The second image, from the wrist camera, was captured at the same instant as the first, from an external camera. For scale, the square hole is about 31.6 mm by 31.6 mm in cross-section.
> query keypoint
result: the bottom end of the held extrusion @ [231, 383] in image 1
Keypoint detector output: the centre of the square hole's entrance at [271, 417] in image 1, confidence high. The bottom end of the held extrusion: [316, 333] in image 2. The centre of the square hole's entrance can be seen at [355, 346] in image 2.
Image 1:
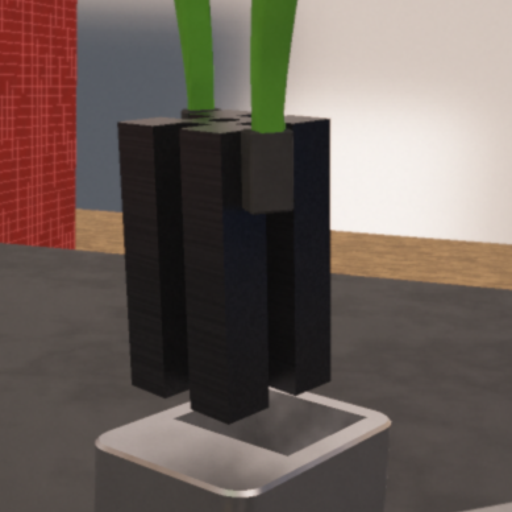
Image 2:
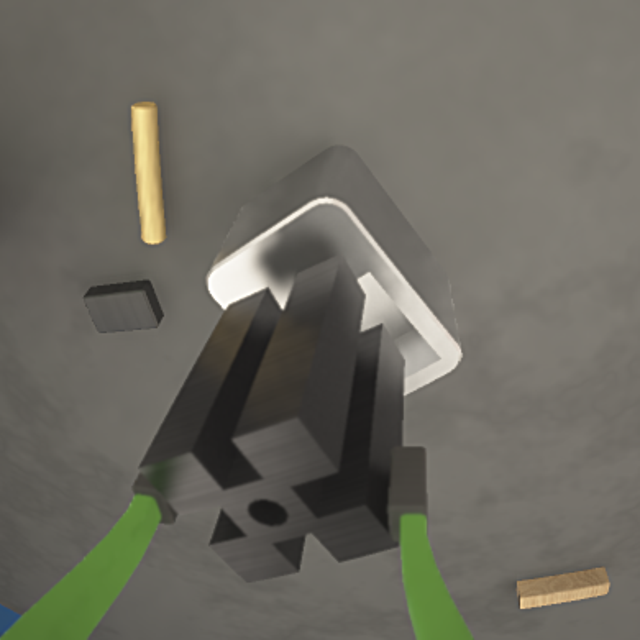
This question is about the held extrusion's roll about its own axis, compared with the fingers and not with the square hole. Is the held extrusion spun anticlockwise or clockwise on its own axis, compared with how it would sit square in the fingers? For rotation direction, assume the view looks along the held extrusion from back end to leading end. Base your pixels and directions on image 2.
anticlockwise
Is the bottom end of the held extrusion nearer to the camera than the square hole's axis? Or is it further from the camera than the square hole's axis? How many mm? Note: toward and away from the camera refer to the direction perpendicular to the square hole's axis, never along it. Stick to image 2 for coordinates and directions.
nearer, 11 mm
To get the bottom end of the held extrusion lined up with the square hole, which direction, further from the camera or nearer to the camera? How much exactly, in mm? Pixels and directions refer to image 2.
further, 11 mm
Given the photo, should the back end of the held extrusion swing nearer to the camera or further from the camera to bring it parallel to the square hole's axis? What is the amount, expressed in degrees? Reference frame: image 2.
further, 4.1°
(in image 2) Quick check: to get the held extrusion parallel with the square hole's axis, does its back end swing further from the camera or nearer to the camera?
further
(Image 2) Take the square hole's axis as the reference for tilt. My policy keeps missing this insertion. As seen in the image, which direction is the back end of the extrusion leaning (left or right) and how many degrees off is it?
Left, 3.1 degrees
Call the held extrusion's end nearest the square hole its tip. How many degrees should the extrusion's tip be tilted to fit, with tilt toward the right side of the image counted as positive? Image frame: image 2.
-3.1°
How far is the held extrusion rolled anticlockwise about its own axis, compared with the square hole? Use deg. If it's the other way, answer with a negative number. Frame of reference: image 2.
-7.5
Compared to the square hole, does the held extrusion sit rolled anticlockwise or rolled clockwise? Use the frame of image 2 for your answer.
clockwise
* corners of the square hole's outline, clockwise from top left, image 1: [172, 418], [258, 386], [367, 417], [287, 456]
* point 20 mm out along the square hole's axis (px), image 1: [275, 332]
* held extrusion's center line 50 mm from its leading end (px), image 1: [225, 148]
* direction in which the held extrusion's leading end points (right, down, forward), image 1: [0.02, 0.97, 0.24]
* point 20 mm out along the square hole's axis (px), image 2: [351, 398]
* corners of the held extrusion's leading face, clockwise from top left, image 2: [228, 304], [341, 253], [405, 360], [295, 402]
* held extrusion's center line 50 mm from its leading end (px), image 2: [274, 488]
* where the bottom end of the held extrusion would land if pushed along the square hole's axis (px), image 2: [321, 306]
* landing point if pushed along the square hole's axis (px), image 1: [229, 434]
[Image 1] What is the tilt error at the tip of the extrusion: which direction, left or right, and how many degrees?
Right, 3.5°
